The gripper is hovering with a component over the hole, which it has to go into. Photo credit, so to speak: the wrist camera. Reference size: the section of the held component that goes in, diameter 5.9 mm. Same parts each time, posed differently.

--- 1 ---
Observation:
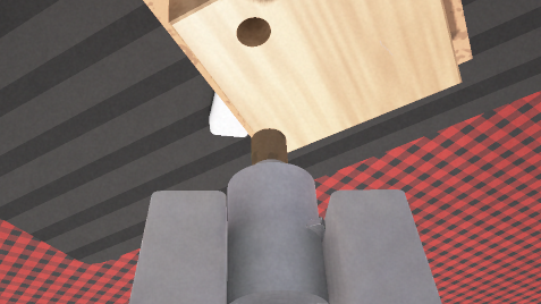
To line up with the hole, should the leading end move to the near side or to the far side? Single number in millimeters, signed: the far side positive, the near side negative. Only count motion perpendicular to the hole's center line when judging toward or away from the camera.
-4.2
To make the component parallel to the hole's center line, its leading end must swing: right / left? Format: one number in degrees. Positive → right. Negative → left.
-5
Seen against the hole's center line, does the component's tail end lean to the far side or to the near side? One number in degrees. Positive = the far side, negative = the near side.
2
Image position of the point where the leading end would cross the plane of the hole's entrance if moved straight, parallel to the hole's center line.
[254, 50]

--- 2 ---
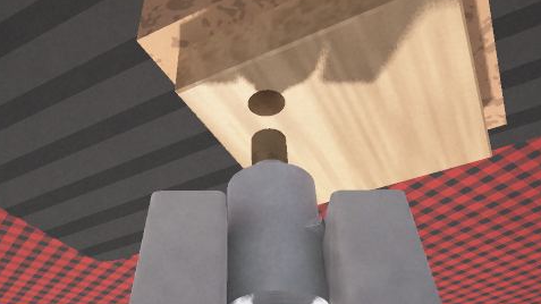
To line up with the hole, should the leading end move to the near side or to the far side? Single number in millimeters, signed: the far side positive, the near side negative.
0.0
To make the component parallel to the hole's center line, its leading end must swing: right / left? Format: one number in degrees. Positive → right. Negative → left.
0
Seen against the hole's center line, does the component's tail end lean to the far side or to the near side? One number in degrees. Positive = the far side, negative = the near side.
0
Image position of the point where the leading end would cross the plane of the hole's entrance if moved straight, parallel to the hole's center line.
[266, 103]

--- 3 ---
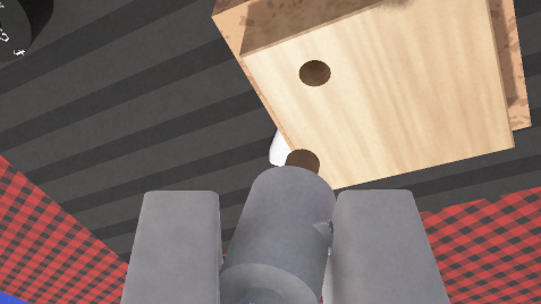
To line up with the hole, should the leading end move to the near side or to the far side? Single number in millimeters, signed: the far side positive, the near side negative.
0.3
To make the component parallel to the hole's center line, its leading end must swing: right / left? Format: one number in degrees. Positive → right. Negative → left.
-8
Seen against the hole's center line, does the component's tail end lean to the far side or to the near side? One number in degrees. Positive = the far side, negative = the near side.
-8
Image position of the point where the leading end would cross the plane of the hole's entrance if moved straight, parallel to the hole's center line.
[307, 72]

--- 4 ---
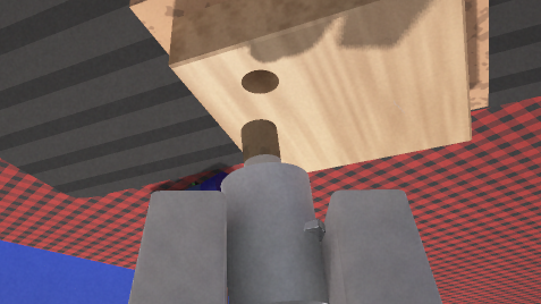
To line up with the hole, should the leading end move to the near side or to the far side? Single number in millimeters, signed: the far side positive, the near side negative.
1.9
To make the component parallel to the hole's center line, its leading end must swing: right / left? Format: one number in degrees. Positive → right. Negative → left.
5
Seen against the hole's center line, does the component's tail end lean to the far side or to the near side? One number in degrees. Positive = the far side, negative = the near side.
1
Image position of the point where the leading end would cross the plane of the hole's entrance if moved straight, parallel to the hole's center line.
[257, 75]

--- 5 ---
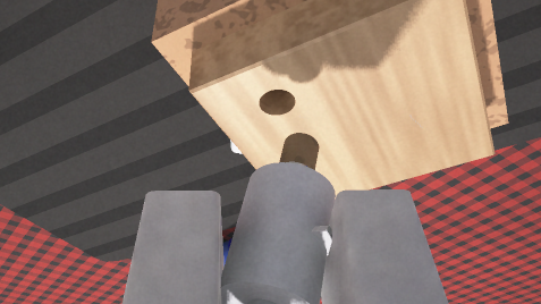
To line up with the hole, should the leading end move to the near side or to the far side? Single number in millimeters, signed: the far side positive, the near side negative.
1.0
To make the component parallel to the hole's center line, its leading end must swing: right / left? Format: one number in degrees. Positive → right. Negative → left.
-14
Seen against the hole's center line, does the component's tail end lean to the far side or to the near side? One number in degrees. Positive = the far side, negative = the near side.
-4
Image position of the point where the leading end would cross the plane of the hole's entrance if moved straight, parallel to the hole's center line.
[296, 96]

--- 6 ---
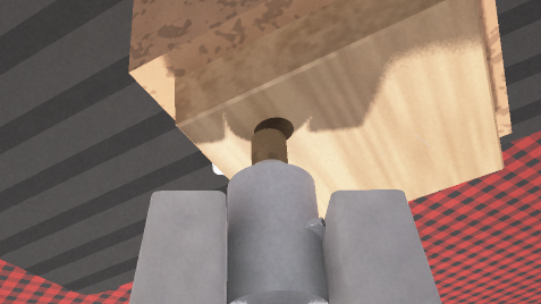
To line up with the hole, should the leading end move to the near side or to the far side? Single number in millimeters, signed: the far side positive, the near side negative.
-1.0
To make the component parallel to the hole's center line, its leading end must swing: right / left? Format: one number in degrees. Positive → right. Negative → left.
-5
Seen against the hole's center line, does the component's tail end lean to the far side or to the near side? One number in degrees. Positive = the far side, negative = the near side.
1
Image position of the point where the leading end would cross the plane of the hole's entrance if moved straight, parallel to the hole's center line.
[268, 136]

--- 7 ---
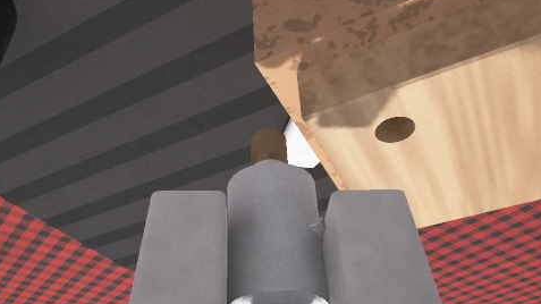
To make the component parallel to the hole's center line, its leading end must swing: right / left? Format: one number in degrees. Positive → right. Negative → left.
0
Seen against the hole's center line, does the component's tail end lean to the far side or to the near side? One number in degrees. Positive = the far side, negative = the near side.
0
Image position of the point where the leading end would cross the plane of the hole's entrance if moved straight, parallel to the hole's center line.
[268, 132]

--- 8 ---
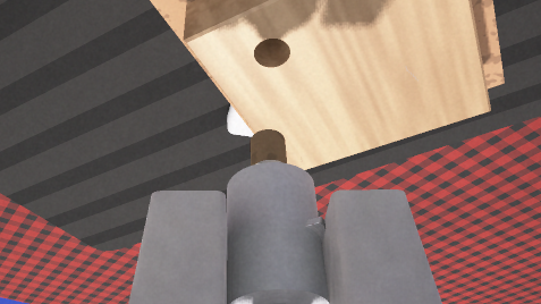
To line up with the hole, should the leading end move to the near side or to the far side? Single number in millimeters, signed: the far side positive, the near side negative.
-3.9
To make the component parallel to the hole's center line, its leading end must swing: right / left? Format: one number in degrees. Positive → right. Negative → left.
0
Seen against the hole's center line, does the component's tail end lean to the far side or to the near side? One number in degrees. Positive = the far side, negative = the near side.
0
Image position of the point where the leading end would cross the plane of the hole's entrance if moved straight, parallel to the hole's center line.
[263, 70]
